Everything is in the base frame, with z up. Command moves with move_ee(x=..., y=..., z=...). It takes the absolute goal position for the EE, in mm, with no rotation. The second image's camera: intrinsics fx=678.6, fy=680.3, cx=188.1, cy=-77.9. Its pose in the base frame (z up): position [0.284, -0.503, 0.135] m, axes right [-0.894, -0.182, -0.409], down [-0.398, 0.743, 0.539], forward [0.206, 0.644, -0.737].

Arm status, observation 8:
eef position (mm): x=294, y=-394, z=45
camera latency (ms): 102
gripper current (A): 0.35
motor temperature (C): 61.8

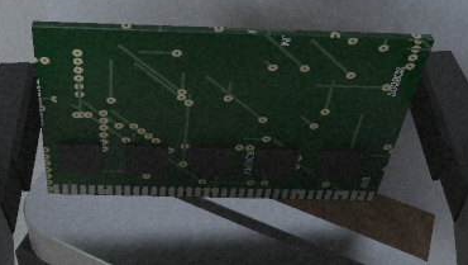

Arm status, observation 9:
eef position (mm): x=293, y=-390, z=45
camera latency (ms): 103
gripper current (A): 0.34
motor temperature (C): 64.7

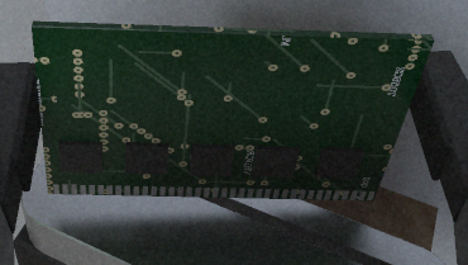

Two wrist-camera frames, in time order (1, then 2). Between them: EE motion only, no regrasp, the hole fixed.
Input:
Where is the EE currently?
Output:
x=293, y=-390, z=45

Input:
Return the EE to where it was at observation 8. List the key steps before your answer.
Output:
Now at x=293, y=-390, z=45
Move by x=1, y=-4, z=0
x: 293 + 1 = 294
y: -390 - 4 = -394
z: 45 + 0 = 45
Final answer: move_ee(x=294, y=-394, z=45)

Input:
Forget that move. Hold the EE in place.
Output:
move_ee(x=293, y=-390, z=45)
